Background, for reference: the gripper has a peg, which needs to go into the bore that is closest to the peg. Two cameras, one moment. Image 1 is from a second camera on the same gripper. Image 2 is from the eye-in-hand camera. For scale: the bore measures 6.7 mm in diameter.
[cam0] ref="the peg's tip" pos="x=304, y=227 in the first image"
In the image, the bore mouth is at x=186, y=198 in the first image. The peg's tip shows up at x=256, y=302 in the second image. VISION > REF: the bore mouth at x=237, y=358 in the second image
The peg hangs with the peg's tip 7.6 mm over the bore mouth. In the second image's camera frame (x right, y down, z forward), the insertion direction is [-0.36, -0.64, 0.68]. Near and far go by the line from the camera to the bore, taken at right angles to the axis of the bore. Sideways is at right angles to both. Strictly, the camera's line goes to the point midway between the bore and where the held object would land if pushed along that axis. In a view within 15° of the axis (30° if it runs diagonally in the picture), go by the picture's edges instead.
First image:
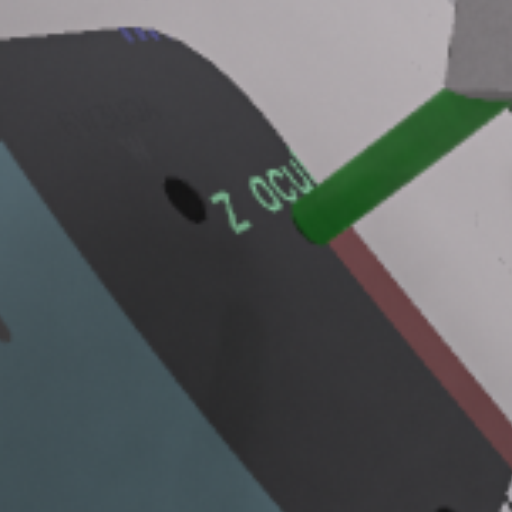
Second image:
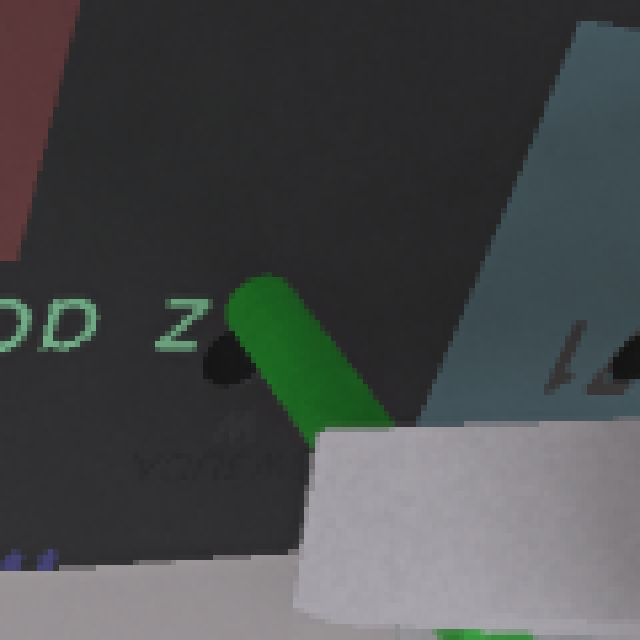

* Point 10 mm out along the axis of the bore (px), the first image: x=243, y=148
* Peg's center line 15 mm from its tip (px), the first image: x=401, y=155
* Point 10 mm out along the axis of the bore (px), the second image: x=281, y=422
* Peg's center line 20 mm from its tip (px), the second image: x=352, y=435
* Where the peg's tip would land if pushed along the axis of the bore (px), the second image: x=222, y=256
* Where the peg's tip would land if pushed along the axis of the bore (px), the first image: x=261, y=262
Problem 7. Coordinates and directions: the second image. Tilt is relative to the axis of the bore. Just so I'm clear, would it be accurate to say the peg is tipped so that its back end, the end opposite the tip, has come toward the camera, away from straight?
Yes
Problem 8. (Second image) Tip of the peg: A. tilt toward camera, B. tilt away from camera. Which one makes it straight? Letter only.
A
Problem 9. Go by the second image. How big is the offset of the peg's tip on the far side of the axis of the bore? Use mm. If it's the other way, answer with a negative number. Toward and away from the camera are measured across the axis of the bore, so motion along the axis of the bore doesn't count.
-11.6
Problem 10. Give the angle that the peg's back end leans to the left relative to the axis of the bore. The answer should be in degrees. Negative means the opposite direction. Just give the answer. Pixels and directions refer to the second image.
1
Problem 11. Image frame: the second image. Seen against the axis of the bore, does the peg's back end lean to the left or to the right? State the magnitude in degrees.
1° left
